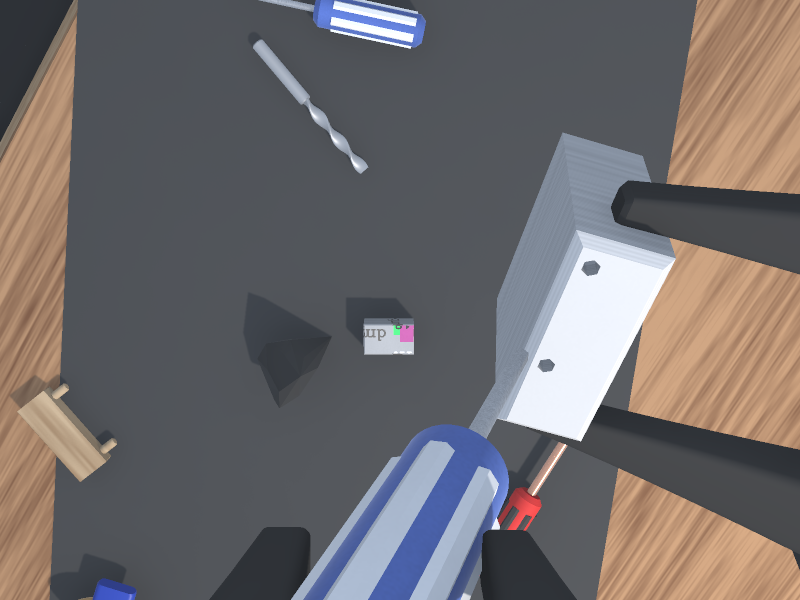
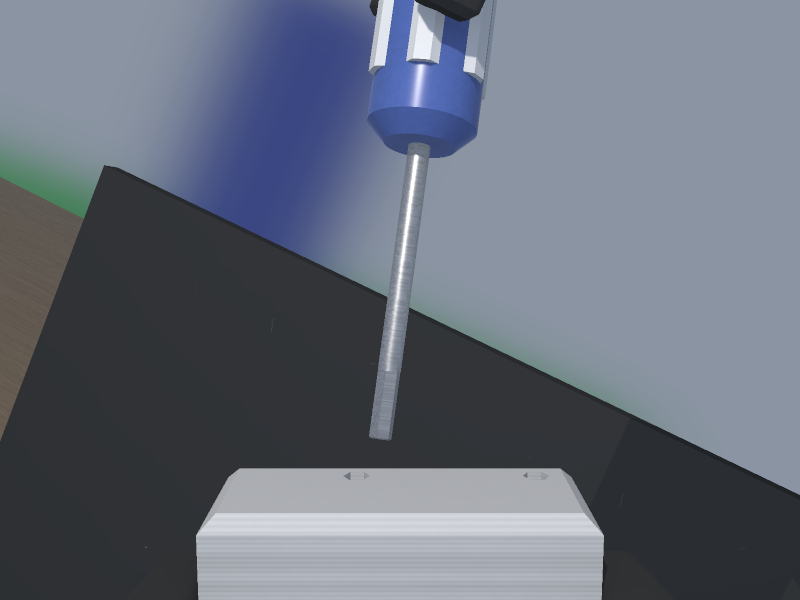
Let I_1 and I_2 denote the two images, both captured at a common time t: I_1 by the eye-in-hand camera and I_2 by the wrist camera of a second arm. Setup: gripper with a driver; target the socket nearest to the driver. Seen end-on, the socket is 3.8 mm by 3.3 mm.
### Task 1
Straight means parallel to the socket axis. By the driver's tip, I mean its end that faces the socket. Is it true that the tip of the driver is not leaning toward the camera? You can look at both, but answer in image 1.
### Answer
Yes
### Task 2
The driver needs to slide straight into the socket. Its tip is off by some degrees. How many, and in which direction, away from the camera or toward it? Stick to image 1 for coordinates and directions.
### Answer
13.5 degrees, away from the camera.
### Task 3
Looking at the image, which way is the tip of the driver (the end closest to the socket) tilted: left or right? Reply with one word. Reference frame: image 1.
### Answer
right
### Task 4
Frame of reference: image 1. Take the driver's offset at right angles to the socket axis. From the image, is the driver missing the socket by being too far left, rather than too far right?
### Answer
Yes
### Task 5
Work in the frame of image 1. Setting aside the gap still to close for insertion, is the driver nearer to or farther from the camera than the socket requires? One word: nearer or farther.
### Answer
nearer
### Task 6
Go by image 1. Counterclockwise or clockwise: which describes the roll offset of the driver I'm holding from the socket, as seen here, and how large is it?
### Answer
Counterclockwise, 13.9°.
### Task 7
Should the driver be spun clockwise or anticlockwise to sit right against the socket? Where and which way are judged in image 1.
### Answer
clockwise
